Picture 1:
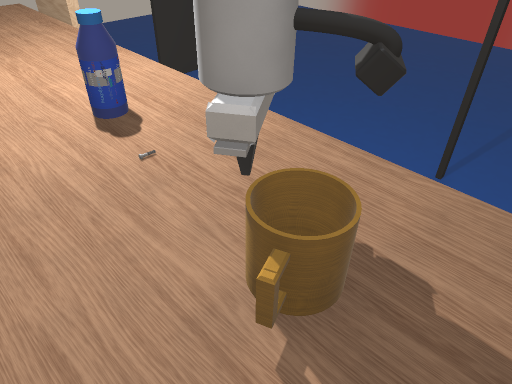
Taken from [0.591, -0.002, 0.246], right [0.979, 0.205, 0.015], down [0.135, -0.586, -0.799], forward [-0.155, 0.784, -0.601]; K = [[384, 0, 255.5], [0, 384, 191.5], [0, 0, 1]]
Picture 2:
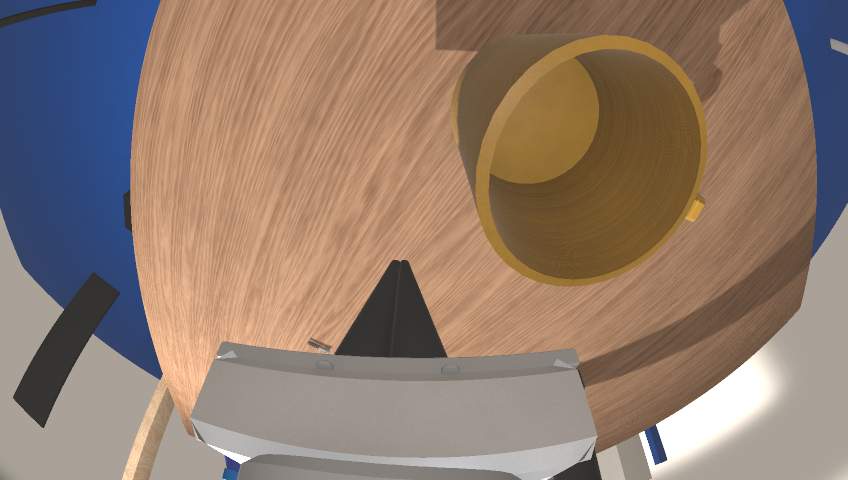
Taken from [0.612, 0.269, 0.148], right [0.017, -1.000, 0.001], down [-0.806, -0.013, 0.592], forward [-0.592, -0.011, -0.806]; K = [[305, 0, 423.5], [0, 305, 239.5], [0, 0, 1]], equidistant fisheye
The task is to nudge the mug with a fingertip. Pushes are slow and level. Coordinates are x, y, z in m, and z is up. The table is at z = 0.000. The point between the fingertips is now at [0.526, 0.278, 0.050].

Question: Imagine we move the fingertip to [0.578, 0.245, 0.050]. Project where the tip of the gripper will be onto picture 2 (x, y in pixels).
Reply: [493, 151]

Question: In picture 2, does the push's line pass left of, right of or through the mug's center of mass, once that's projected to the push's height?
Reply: Left of it

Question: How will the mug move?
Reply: It slides, and turns clockwise by about 20° (seen from above).
